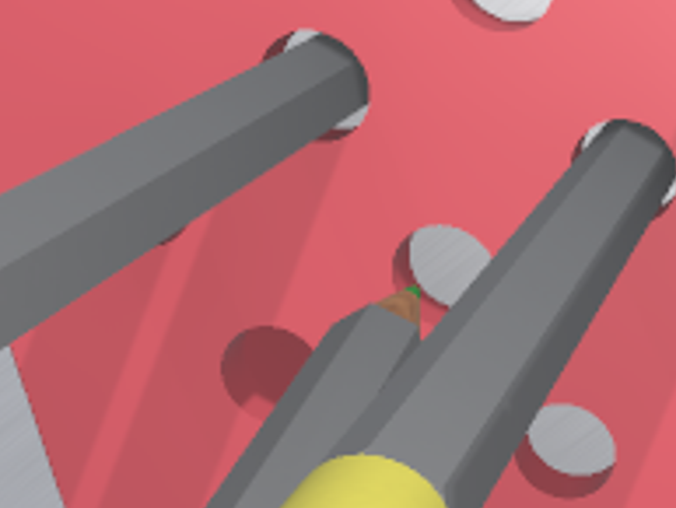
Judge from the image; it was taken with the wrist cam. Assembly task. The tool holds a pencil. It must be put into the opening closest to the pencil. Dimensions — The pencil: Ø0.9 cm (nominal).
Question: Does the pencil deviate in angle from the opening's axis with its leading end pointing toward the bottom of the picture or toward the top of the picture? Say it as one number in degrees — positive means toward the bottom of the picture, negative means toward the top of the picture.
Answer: -6.6
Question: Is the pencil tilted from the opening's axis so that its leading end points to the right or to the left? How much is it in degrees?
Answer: Left, 0.1°
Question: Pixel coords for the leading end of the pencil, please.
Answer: (415, 289)
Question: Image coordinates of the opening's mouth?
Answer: (444, 277)
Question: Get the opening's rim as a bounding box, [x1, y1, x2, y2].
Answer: [391, 225, 497, 327]
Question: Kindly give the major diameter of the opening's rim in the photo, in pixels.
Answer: 110 px
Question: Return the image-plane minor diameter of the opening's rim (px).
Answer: 98 px
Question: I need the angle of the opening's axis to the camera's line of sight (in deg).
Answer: 21.8°
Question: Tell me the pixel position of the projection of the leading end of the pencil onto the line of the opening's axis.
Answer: (429, 294)
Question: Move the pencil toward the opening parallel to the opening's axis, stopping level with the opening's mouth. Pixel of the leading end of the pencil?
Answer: (430, 272)
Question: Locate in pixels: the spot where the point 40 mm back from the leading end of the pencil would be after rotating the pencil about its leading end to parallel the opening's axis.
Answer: (279, 435)
